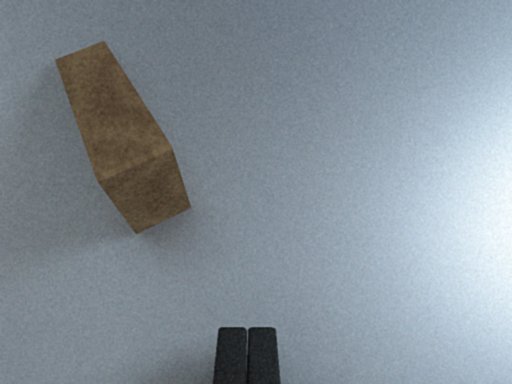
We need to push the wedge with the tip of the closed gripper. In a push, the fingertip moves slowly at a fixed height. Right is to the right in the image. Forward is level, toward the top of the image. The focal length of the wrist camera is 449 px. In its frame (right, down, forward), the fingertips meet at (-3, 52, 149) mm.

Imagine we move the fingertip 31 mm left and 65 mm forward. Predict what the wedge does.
It slides, and turns counterclockwise by about 5° (seen from above).

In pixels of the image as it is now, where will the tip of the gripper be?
(168, 172)

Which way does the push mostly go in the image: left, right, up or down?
up
